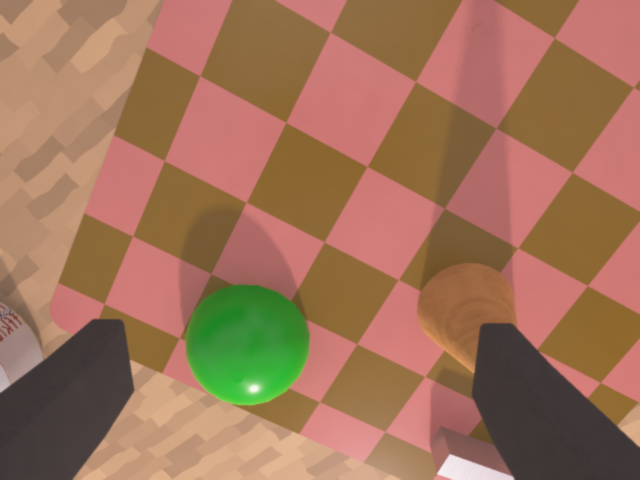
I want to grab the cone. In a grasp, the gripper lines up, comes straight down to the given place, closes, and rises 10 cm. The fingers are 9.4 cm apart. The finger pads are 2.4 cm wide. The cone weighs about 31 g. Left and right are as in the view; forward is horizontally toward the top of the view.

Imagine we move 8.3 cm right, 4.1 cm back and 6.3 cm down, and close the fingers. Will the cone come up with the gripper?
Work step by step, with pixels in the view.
Open fingertips: (395, 359) and (620, 362)
Their height above the table: 4.5 cm
Way in: clear.
The fingers overlap it by 2.5 cm from their tips.
Width at the pads: 2.1 cm
Once gripped, the pads press on it about 15° from head-on.
Weight: about 31 g
Center of mass: (477, 327), 0.0 cm horizontally from the middle of where it's gripped
The pads can hold that.
Answer: Yes
